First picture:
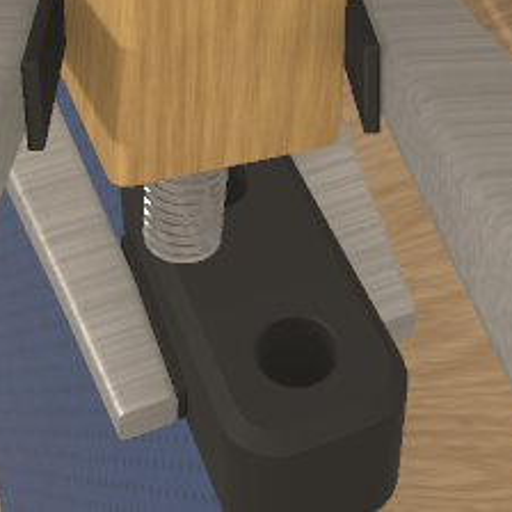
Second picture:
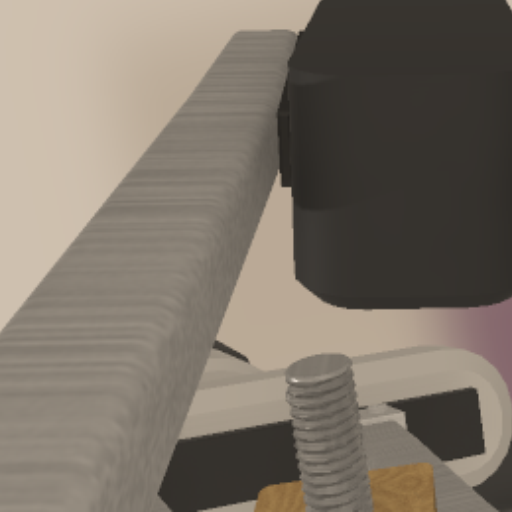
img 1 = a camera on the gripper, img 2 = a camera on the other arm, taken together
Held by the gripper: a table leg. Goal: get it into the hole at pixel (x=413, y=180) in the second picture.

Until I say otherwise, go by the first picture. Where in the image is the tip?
(182, 237)
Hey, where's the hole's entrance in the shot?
(296, 349)
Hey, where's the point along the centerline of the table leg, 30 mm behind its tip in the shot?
(195, 37)
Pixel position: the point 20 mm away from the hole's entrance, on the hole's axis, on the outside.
(298, 256)
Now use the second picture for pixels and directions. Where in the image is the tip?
(317, 365)
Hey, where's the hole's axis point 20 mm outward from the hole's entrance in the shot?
(415, 312)
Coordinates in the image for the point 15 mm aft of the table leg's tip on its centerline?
(333, 466)
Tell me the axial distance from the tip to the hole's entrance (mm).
25.9 mm
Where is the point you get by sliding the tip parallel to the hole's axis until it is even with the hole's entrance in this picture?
(313, 190)
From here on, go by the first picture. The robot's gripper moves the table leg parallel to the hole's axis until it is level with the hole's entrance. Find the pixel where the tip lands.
(189, 360)
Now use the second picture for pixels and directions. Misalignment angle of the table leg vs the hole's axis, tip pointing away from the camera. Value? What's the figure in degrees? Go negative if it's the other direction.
6
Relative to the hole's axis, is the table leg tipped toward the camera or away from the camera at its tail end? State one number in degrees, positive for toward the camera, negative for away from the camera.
6
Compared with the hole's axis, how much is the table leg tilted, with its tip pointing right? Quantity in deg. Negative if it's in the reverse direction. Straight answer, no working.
-7
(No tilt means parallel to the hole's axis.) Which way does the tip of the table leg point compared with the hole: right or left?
Left
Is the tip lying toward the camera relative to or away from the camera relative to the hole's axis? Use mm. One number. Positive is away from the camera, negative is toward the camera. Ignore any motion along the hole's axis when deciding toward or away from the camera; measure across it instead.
-3.2
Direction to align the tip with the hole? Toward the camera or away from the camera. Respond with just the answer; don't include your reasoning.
Away
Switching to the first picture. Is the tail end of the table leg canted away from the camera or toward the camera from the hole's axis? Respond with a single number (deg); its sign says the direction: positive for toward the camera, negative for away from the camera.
-8
